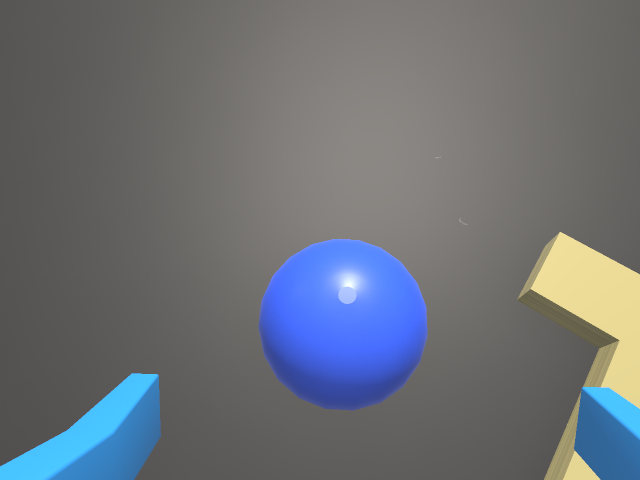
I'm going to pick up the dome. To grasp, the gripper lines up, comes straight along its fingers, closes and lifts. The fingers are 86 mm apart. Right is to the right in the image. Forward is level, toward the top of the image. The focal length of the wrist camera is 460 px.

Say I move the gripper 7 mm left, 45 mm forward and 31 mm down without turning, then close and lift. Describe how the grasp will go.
It slips out of the fingers as they lift.
